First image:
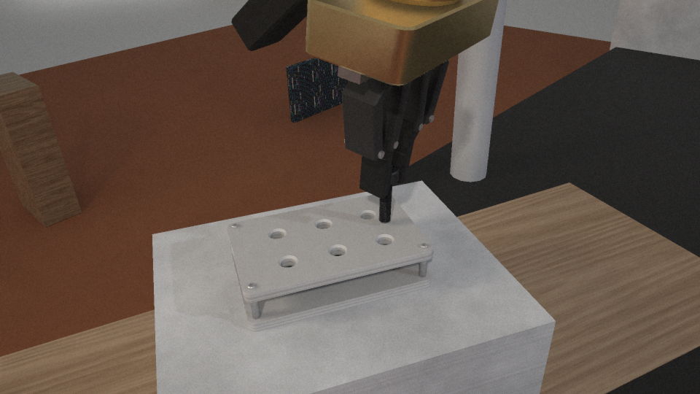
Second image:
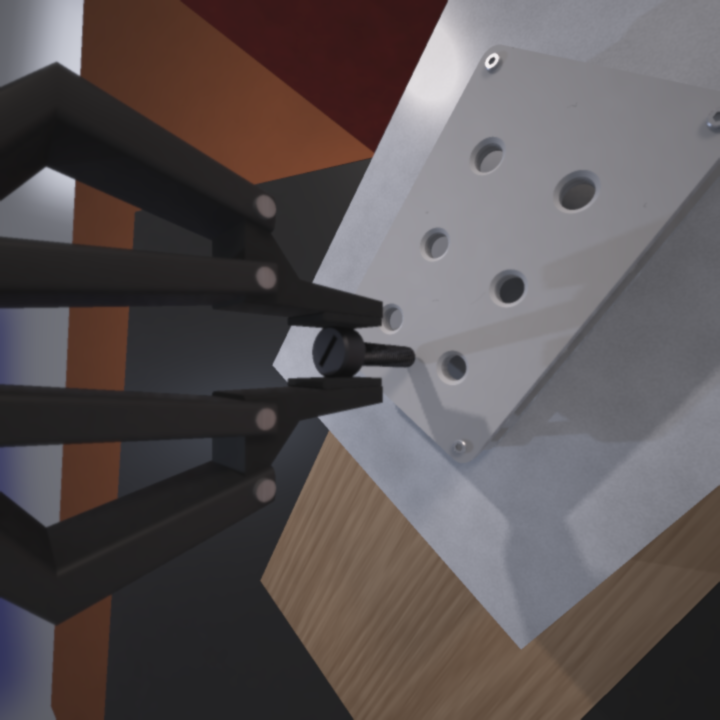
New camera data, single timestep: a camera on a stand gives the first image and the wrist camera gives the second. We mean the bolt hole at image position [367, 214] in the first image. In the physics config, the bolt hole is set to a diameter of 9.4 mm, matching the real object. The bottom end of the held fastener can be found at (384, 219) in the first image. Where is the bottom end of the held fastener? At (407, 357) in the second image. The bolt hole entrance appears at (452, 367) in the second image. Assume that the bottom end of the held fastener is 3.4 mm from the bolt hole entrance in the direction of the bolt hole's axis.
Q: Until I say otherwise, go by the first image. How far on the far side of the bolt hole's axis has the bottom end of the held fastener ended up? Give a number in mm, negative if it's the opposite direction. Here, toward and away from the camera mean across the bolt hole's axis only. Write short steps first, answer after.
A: The first image: tip at (384, 219), bolt hole at (367, 214)
The second image: tip at (407, 357), bolt hole at (452, 367)
Let g be the gap along the axis, d the offset away from the first image's camera, and s the offset to the right in the first image
s ≈ 11.6 mm
In the first image it looks -3.7 mm out along the axis: 0.84 g + 0.54 d - 0.01 s = -3.7
In the second image it looks -4.6 mm across the axis (down is positive): 0.87 d + 0.5 s = -4.6
Solving: g = 3.4 mm, d = -12.0 mm
Answer: -12.0
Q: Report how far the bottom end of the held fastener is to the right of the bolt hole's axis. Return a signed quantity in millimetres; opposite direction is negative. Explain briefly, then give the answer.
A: Tip at (384, 219), bolt hole at (367, 214)
Gap along the axis ≈ 3.4 mm
Pushed straight in, it lands at (384, 224)
Its miss has a component of 16.9 px right
Scale that way ≈ 1.46 px/mm
Offset = 16.9 / 1.46 = 11.6 mm
Answer: 11.6
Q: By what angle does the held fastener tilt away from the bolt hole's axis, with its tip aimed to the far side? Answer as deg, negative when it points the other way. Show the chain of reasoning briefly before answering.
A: If it were straight, the held fastener would be seen about 57° from end-on
It's seen about 53° from end-on
Its rear end leans 57 - 53 = 4° to the near side, so its tip points to the far side
Answer: 4
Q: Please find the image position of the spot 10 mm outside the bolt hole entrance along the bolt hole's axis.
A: (367, 202)
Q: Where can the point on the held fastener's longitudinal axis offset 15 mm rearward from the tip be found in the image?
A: (385, 201)
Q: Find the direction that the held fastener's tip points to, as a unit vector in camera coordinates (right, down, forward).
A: [0.00, 0.82, 0.57]
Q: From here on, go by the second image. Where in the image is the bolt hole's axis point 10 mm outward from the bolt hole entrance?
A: (439, 368)
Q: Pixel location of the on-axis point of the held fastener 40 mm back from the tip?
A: (329, 351)
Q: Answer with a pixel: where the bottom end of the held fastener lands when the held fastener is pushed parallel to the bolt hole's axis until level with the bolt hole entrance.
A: (411, 357)
